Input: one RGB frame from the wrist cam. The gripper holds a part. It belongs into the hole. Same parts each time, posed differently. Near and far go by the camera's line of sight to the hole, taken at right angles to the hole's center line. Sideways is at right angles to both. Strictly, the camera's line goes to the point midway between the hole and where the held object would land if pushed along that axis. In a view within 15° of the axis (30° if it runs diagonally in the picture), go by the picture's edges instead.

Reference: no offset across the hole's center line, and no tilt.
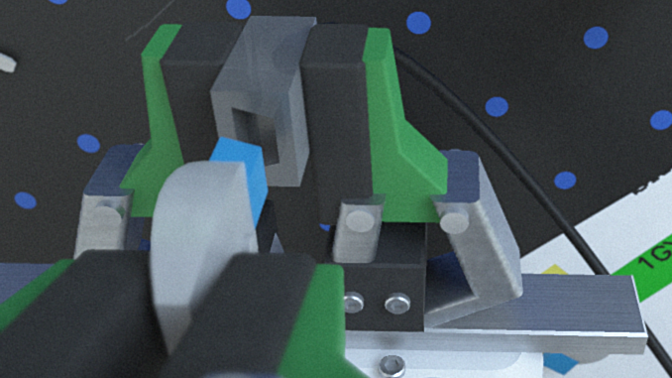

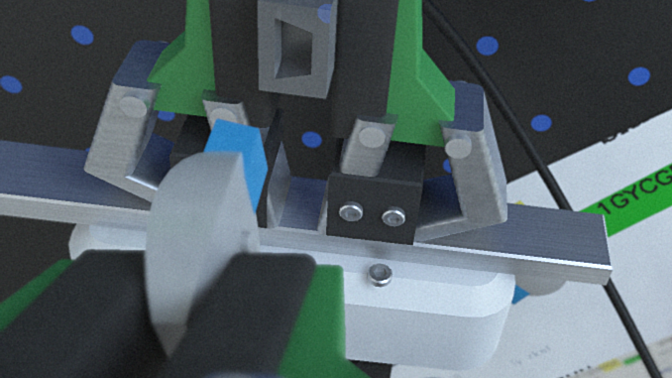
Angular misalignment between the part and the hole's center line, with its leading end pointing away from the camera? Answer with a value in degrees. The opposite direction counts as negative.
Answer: -5
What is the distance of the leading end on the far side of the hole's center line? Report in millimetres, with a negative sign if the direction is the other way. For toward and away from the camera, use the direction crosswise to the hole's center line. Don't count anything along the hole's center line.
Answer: 2
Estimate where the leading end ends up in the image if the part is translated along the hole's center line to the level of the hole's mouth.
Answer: [277, 56]

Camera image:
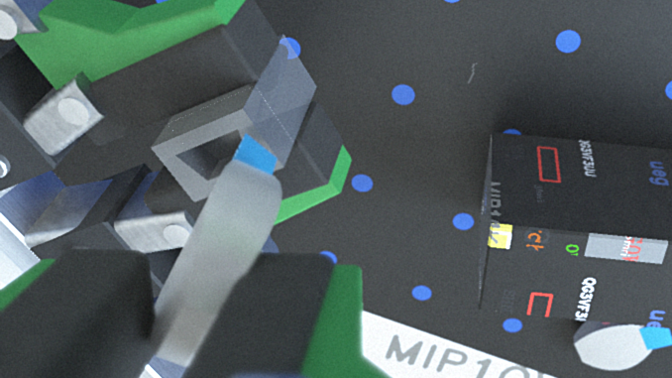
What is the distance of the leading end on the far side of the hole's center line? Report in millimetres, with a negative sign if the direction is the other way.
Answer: -6
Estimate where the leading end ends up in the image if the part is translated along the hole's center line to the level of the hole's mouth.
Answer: [261, 143]

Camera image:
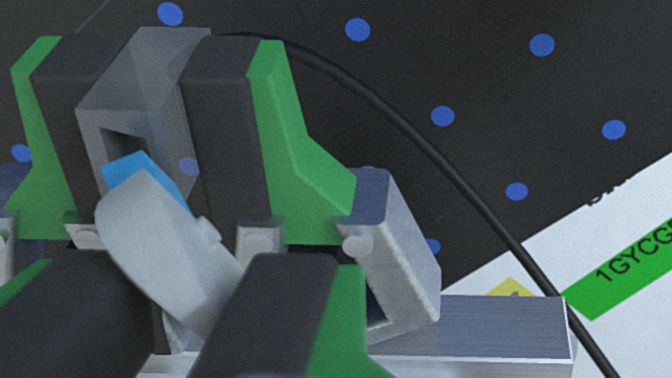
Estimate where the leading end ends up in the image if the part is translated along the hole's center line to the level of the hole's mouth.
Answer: [147, 166]

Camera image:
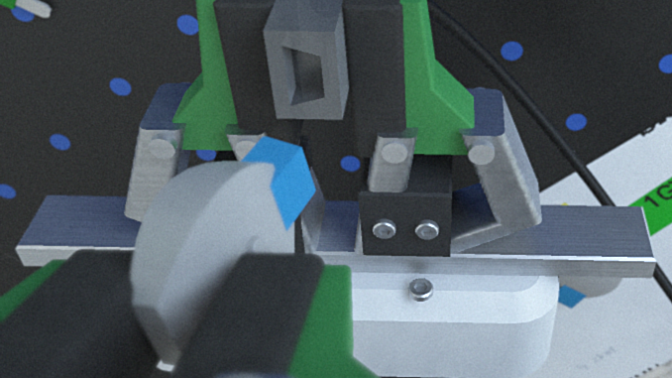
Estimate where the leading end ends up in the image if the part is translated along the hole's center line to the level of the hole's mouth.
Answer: [316, 78]

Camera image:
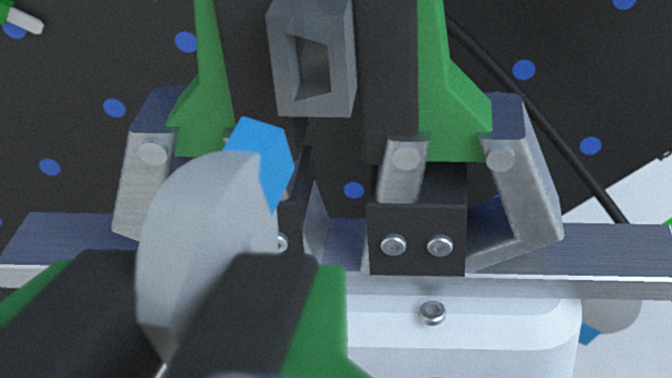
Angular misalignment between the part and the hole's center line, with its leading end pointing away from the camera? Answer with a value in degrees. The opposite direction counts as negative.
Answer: -15
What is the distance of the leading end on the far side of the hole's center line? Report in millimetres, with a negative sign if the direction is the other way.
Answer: 5
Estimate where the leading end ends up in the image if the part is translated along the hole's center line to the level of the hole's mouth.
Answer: [290, 92]

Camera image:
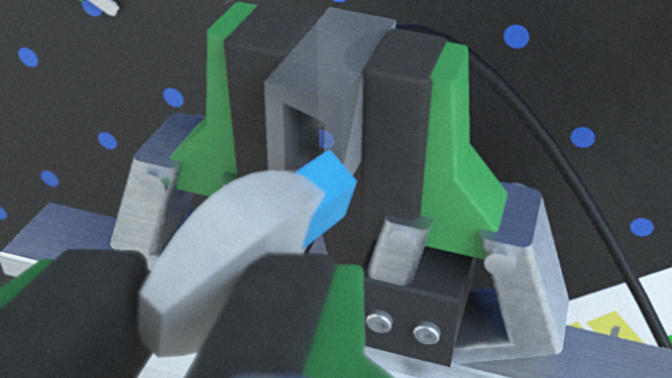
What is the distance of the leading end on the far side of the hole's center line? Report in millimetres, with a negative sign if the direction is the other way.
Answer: 0
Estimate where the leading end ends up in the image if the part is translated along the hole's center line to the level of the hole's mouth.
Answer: [346, 169]

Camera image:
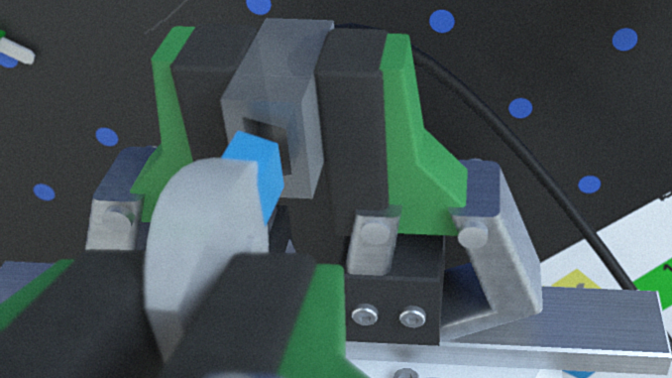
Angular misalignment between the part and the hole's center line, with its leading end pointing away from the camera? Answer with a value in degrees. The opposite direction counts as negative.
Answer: -4
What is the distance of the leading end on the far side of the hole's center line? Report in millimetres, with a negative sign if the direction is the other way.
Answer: 0
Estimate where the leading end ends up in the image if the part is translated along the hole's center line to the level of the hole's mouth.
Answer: [267, 151]
